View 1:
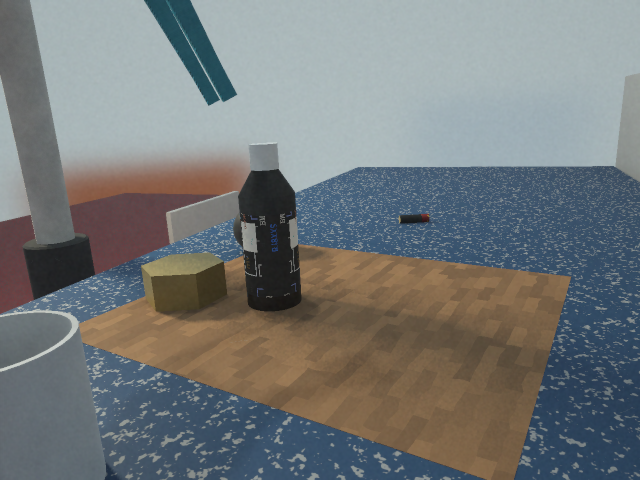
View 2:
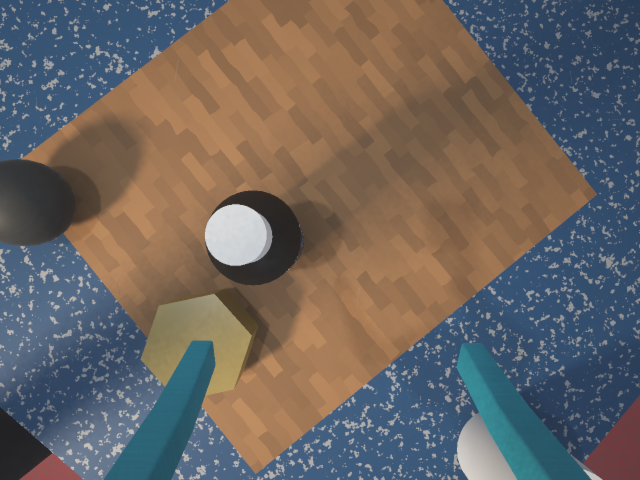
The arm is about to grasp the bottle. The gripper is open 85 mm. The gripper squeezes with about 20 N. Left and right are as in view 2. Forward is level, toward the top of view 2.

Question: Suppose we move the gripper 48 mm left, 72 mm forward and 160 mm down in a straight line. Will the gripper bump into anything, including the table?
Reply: Yes.
